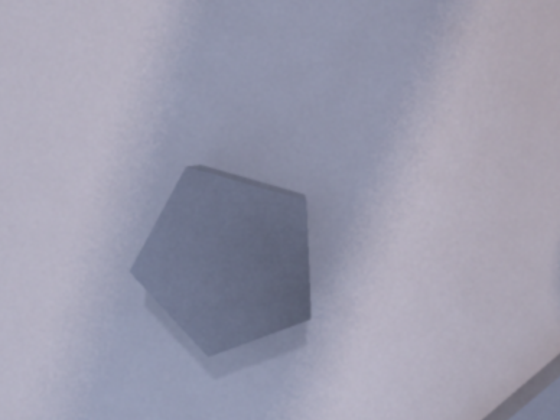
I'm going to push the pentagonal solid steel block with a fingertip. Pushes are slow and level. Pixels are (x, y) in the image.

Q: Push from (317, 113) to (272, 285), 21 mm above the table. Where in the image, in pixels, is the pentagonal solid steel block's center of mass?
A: (232, 258)

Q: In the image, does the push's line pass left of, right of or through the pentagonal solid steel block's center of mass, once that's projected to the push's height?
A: Right of it

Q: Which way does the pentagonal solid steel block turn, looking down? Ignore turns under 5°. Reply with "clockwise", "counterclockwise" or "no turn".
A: clockwise
